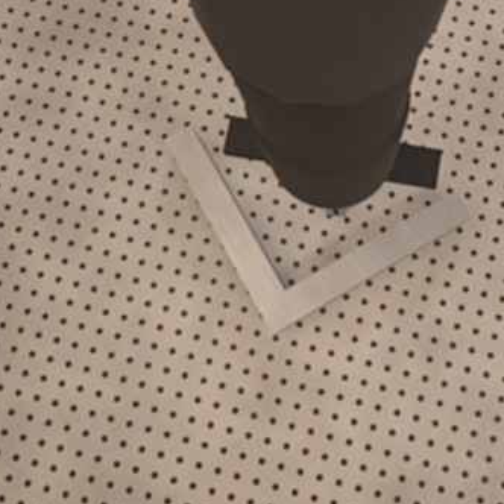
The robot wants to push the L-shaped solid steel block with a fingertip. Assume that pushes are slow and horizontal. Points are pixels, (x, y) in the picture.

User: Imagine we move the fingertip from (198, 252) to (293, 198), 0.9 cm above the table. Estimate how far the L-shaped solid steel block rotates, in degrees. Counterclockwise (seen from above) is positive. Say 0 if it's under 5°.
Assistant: -26

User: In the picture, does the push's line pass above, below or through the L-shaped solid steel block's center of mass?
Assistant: Above it

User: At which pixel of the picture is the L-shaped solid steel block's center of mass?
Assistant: (301, 241)

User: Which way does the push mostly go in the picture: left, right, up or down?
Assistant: right
